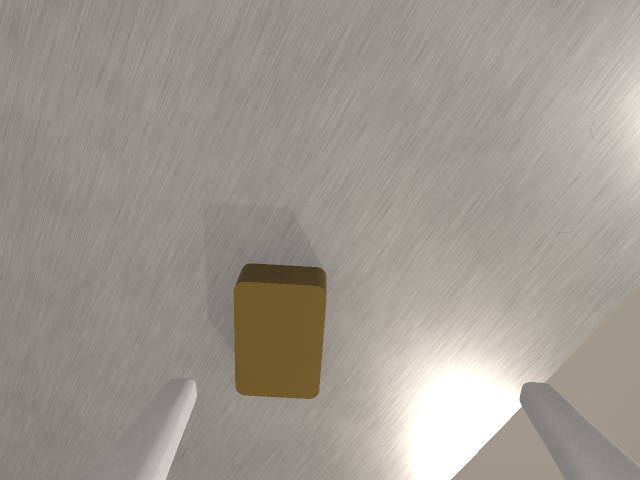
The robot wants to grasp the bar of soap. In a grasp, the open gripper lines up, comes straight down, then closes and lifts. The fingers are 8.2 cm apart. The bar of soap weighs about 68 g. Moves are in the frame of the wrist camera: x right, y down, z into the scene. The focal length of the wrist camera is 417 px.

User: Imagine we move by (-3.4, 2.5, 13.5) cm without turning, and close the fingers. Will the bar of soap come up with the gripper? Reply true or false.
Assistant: true

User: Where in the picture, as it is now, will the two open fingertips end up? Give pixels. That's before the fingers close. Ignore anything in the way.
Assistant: (206, 349) and (349, 351)

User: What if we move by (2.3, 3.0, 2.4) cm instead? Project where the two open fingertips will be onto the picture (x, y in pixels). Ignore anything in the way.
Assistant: (294, 456) and (559, 459)
